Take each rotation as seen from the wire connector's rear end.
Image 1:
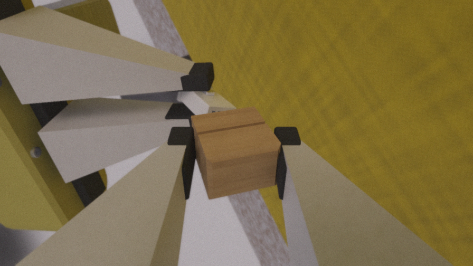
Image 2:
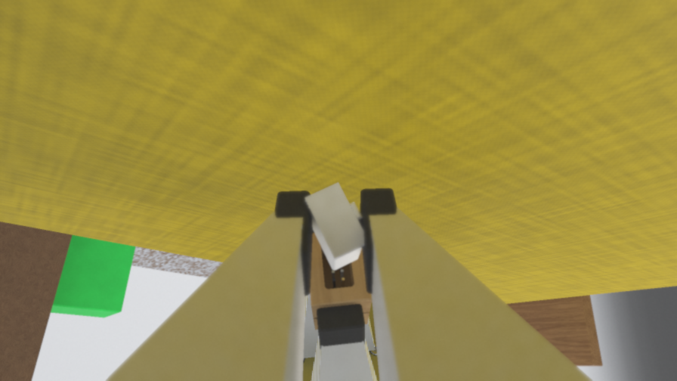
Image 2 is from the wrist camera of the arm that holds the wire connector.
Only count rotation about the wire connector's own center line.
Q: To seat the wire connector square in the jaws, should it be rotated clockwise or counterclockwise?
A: Clockwise

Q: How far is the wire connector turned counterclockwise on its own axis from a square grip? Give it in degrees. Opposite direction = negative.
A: 24
